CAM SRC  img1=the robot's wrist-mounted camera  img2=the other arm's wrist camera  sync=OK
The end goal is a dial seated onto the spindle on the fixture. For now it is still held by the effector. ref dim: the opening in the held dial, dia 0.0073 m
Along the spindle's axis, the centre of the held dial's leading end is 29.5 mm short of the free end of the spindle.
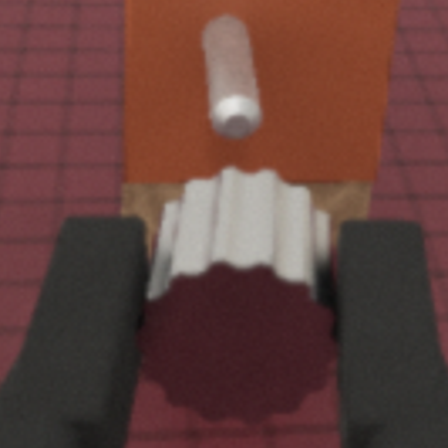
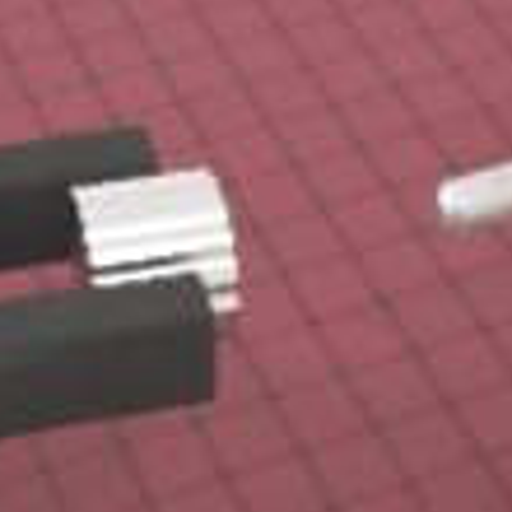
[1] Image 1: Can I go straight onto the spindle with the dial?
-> No. Swing the dial's tail end 7° right and 4° to the far side, pivoting on its leading end. Move the dial 1.0 mm right and 3.0 mm to the far side. Then slide it straight on.
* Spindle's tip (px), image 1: (237, 124)
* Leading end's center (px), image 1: (244, 246)
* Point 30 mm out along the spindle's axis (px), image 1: (256, 268)
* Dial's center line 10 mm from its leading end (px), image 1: (240, 302)
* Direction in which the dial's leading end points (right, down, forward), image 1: [0.00, -0.39, 0.92]
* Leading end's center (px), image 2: (218, 253)
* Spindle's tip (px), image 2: (440, 212)
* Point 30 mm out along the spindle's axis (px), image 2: (220, 278)
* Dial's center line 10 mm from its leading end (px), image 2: (139, 266)
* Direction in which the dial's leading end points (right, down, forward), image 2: [0.96, -0.16, 0.22]
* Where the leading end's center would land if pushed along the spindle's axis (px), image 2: (436, 188)
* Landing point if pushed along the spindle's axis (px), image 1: (227, 107)

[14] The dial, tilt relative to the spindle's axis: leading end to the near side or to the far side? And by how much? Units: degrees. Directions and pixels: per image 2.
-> Near side, 3°
